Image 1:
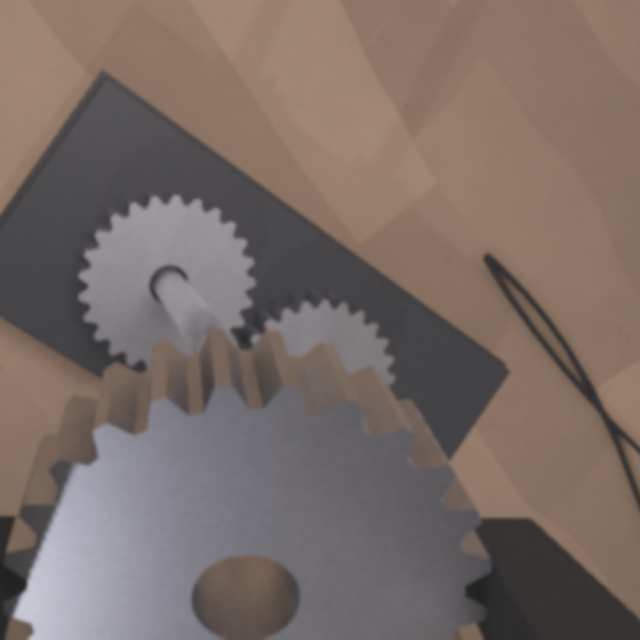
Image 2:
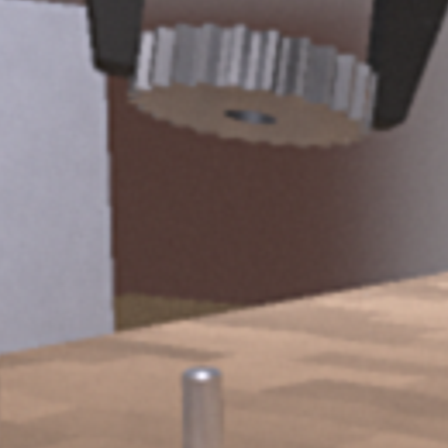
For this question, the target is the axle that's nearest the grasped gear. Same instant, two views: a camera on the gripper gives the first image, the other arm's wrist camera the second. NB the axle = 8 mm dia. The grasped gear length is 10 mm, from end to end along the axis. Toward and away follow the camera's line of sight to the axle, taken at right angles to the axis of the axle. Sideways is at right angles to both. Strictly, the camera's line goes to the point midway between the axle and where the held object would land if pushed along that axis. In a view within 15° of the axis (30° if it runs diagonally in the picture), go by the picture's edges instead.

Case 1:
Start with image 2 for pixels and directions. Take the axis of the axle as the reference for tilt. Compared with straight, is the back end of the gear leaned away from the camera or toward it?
Away from the camera
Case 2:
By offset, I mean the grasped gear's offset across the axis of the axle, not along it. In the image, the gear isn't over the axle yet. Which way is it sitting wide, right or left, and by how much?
Right, 10 mm
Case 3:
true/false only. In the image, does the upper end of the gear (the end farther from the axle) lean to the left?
false
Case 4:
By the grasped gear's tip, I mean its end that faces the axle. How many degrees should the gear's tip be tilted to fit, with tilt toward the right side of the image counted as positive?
8.1°
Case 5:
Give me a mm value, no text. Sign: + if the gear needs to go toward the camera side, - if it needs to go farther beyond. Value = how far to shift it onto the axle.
4
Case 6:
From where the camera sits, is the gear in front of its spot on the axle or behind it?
behind
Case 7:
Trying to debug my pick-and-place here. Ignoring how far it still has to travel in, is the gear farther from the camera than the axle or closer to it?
Farther
